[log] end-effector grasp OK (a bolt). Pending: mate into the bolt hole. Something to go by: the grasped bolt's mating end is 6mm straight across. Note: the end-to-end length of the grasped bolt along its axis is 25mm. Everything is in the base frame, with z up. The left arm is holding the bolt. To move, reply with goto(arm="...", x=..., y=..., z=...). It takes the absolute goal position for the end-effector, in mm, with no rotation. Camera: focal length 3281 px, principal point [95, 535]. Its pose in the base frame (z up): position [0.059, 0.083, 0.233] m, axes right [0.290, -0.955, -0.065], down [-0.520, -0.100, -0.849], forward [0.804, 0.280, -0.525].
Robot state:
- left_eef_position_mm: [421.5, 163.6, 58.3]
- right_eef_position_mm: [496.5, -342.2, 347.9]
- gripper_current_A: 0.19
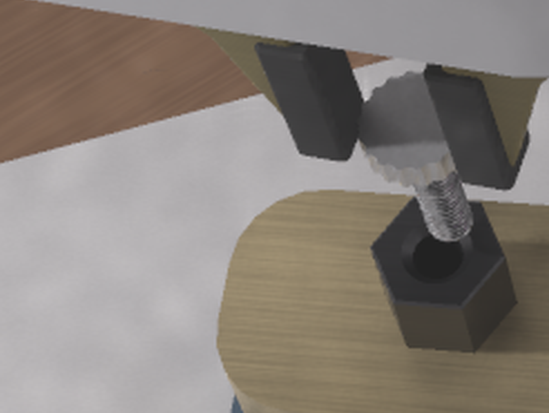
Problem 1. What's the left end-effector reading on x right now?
421.5 mm
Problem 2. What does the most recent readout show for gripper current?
0.19 A
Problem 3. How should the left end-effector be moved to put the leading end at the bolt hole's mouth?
goto(arm="left", x=421.8, y=165.6, z=53.9)
